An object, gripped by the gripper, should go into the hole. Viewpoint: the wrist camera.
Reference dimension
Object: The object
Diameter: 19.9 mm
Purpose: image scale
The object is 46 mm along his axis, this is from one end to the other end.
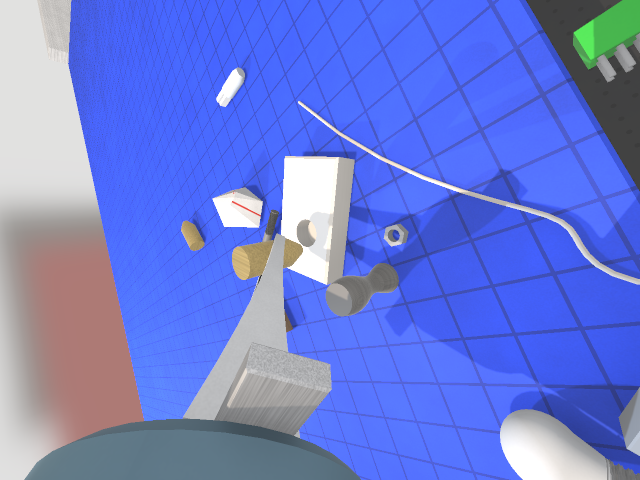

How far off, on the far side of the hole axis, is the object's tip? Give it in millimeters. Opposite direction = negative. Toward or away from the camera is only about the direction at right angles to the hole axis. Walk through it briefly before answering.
Leading end at [299, 249], hole at [306, 233]
Gap along the axis ≈ 16.6 mm
Pushed straight in, it lands at [315, 245]
Its miss has a component of 6.5 px nearer to the camera
Scale that way ≈ 0.94 px/mm
Offset = 6.5 / 0.94 = 6.9 mm
Final answer: -6.9
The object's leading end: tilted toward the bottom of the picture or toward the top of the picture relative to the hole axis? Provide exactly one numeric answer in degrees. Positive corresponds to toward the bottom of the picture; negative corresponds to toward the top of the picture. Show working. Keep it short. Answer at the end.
Leading end at [299, 249]
30 mm back along its center line: [263, 257]
If it were straight, that would be at [264, 256]
The difference has a component of 1.1 px toward the bottom of the picture
At about 1.6 px/mm, that's 1.1 / 1.6 = 0.7 mm
Its rear end leans asin(0.7 / 30) = 1° that way, so its leading end points toward the top of the picture
Final answer: -1
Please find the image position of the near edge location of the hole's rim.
[316, 231]
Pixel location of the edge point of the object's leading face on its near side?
[302, 248]
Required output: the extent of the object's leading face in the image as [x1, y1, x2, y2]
[295, 243, 303, 255]
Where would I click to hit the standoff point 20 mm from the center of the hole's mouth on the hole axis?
[286, 236]
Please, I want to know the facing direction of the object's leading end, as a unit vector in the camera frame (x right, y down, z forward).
[0.70, -0.14, 0.70]
